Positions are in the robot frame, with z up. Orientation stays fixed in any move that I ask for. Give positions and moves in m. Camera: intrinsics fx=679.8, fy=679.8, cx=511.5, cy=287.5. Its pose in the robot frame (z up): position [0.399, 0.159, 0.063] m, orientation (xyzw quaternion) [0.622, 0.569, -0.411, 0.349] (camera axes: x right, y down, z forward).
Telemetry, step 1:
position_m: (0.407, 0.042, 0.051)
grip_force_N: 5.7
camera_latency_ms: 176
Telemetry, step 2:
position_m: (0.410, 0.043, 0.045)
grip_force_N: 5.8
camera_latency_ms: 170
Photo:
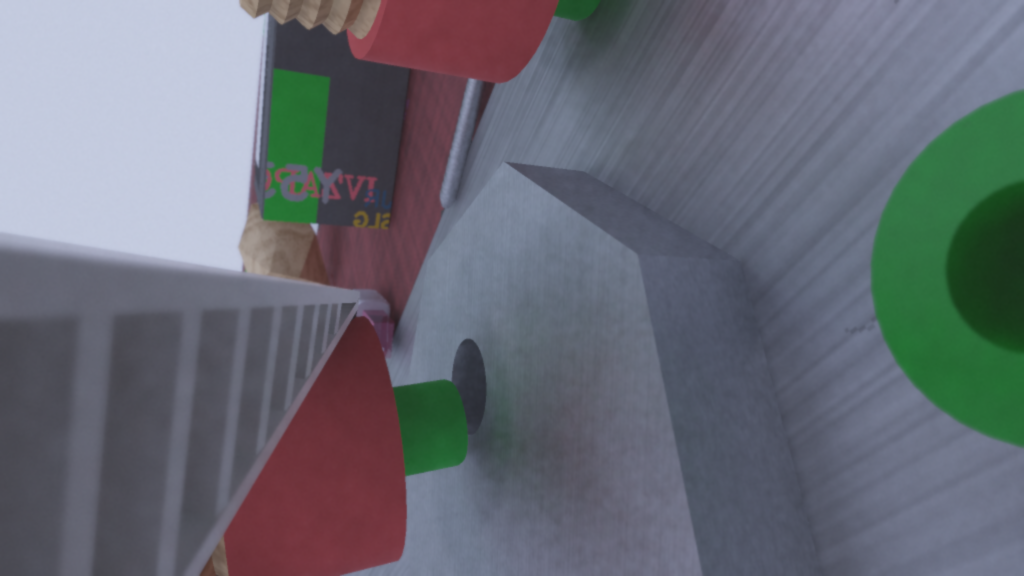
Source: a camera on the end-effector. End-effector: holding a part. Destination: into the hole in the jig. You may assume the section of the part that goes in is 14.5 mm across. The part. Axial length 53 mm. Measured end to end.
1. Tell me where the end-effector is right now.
(0.410, 0.043, 0.045)

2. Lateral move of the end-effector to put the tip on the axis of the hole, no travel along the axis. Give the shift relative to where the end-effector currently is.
(-0.006, -0.001, 0.000)

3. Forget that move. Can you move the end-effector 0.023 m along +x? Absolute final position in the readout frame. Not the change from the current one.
(0.433, 0.043, 0.045)
